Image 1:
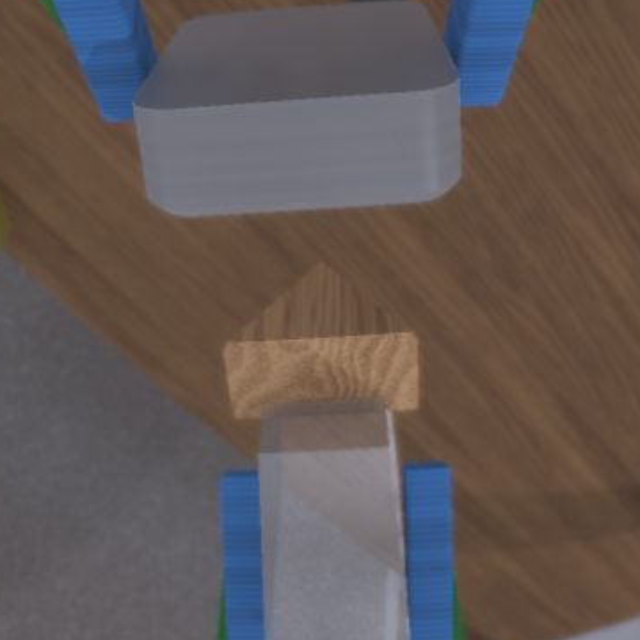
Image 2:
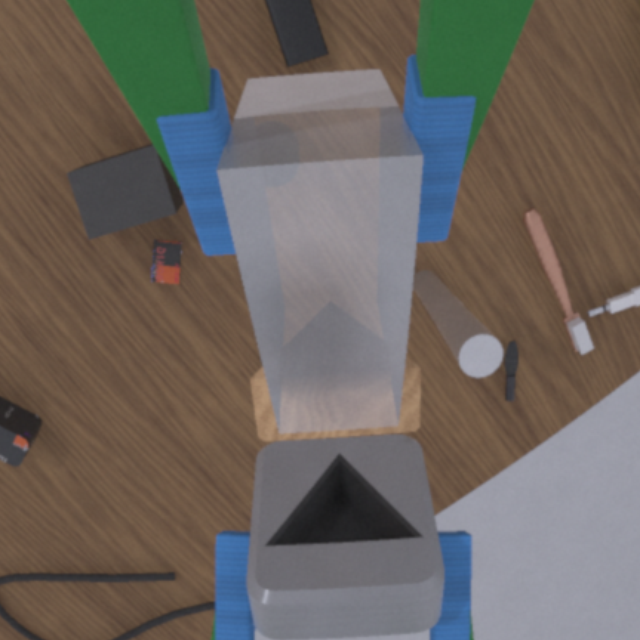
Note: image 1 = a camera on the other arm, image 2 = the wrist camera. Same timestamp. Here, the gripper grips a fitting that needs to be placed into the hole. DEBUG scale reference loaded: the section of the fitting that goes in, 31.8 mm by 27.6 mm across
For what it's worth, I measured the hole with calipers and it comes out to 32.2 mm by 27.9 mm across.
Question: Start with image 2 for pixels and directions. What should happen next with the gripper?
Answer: It's lined up and straight, so push it straight in.
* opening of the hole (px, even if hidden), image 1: [306, 145]
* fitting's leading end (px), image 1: [319, 309]
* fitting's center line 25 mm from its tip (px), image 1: [329, 422]
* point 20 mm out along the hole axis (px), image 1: [316, 258]
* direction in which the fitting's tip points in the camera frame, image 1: [-0.12, -0.93, -0.36]
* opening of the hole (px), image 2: [342, 510]
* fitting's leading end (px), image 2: [337, 410]
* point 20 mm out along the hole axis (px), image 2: [339, 446]
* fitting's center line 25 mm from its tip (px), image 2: [330, 306]
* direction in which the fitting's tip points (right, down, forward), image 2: [0.09, 0.88, 0.46]
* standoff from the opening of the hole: 30.0 mm
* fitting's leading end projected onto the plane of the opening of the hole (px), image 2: [342, 510]
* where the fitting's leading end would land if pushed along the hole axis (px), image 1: [306, 145]
